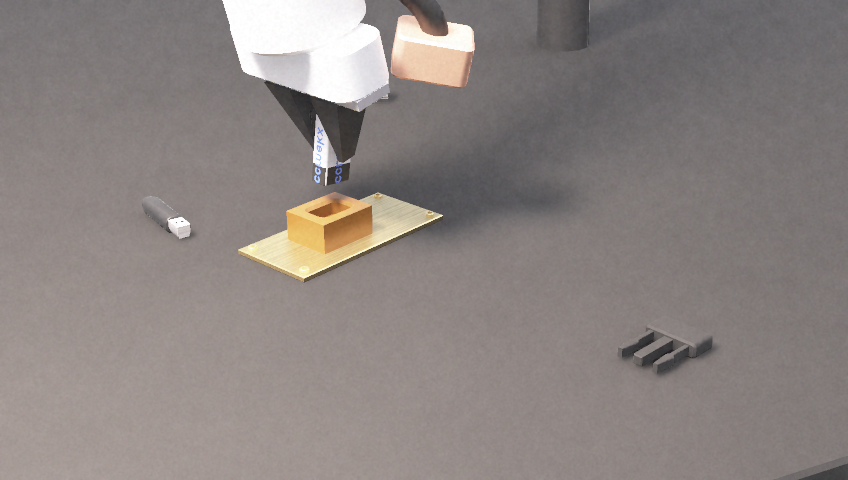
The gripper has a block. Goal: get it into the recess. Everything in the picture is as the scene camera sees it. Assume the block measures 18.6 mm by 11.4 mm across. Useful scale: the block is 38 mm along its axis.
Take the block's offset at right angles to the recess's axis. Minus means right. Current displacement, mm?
-1.2 mm
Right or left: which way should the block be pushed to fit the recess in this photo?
It should be pushed to the left.
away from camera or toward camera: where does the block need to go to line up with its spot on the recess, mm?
toward camera, 11.0 mm
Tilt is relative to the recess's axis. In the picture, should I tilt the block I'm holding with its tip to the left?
No
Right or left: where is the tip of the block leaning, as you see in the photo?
left
